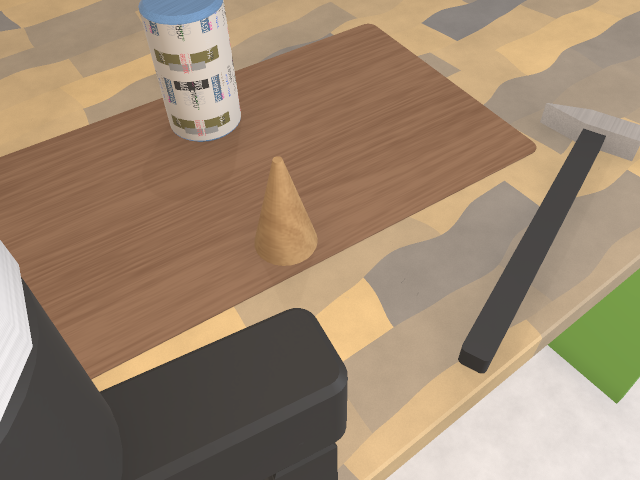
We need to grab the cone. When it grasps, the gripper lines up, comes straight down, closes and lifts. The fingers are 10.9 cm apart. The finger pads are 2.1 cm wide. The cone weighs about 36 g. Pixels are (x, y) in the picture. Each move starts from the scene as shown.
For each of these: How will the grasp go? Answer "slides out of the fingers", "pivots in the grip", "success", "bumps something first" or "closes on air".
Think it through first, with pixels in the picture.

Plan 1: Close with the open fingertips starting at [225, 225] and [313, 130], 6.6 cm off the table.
Way in: clear.
The fingers overlap it by 1.7 cm from their tips.
Width at the pads: 1.5 cm
Once gripped, the pads press on it about 15° from head-on.
Weight: about 36 g
Center of mass: [283, 219], 0.1 cm horizontally from the middle of where it's gripped
The pads can hold that.
Answer: success

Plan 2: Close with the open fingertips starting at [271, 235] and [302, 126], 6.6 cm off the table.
Way in: clear.
The fingers overlap it by 1.7 cm from their tips.
Width at the pads: 1.5 cm
Once gripped, the pads press on it about 15° from head-on.
Weight: about 36 g
Center of mass: [283, 219], 0.1 cm horizontally from the middle of where it's gripped
The pads can hold that.
Answer: success

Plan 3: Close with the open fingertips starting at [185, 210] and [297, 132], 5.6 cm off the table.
Way in: clear.
Between the pads: nothing. They close 1.3 cm to the side of it.
Answer: closes on air

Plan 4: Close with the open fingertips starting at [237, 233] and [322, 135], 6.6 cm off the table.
Way in: clear.
The fingers overlap it by 1.7 cm from their tips.
Width at the pads: 1.5 cm
Once gripped, the pads press on it about 15° from head-on.
Weight: about 36 g
Center of mass: [283, 219], 0.0 cm horizontally from the middle of where it's gripped
The pads can hold that.
Answer: success

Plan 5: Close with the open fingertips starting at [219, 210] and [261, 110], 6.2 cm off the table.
Way in: clear.
Between the pads: nothing. They close 1.4 cm to the side of it.
Answer: closes on air
